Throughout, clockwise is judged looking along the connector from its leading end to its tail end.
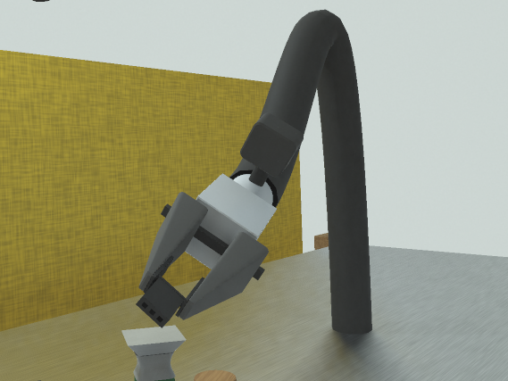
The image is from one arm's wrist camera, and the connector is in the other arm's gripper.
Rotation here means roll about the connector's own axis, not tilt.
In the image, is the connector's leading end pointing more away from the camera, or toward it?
Toward
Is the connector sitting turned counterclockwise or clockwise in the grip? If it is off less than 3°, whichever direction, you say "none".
Clockwise
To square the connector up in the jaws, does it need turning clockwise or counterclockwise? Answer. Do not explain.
Counterclockwise
